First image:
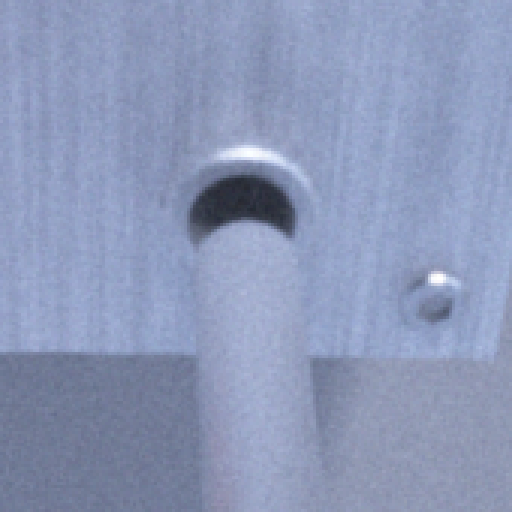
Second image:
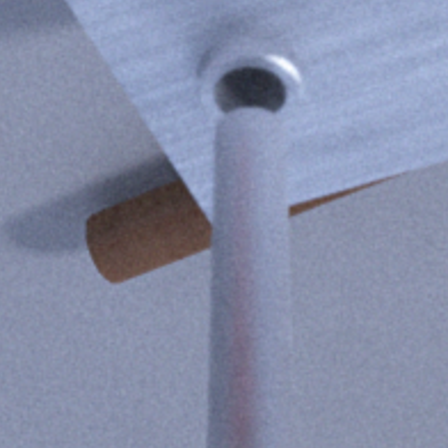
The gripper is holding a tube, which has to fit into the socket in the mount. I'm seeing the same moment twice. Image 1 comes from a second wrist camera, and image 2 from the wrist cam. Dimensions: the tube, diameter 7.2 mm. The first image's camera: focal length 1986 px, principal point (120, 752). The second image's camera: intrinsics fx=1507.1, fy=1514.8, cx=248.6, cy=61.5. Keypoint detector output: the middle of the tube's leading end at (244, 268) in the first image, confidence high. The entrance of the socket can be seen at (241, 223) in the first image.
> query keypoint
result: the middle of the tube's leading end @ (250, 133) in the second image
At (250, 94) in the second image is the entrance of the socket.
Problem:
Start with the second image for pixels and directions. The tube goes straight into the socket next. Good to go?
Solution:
Yes. It's lined up and straight, so push it straight in.
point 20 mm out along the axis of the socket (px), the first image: (254, 392)
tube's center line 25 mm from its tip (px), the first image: (263, 499)
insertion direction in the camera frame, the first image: [0.00, -0.72, 0.69]
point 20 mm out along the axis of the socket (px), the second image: (250, 241)
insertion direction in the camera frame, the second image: [0.00, -0.67, 0.74]
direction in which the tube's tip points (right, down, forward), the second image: [0.00, -0.67, 0.74]
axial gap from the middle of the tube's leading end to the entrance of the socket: 6 mm
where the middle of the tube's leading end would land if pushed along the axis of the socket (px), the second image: (250, 94)
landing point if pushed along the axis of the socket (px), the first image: (241, 223)
